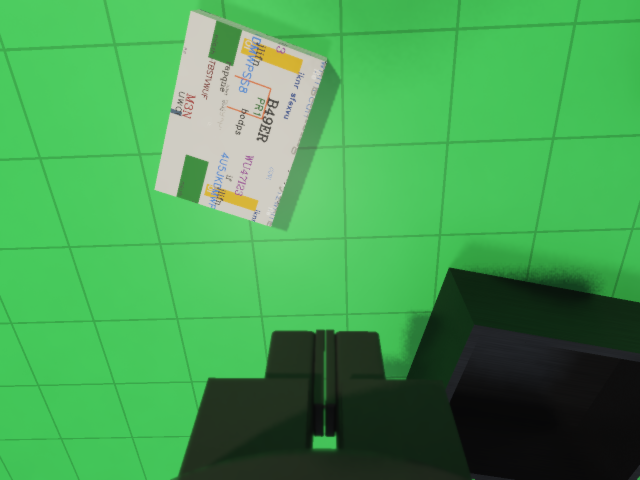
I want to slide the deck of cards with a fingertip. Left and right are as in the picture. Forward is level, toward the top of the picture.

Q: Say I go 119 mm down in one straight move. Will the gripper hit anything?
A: No
